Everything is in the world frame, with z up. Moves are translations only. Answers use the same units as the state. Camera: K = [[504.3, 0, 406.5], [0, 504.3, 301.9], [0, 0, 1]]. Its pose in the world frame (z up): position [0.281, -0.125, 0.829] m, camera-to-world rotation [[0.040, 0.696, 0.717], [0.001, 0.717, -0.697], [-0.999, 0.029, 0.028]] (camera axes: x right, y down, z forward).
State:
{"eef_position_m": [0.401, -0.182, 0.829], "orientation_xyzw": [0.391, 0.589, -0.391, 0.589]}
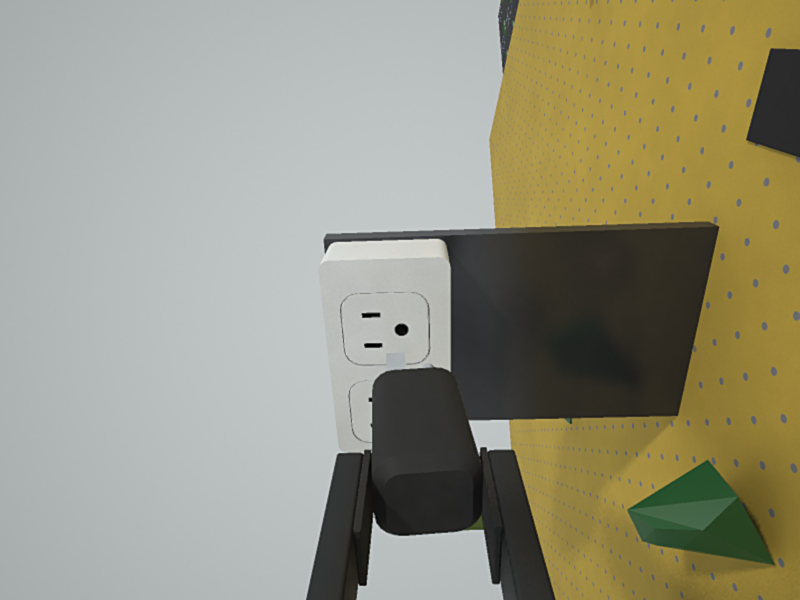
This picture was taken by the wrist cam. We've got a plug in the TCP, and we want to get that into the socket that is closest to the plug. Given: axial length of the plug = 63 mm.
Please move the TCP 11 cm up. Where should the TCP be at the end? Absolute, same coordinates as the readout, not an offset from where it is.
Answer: [0.401, -0.182, 0.939]
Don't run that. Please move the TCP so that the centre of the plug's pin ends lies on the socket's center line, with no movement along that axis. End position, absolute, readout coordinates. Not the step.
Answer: [0.395, -0.184, 0.838]
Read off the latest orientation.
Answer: [0.391, 0.589, -0.391, 0.589]
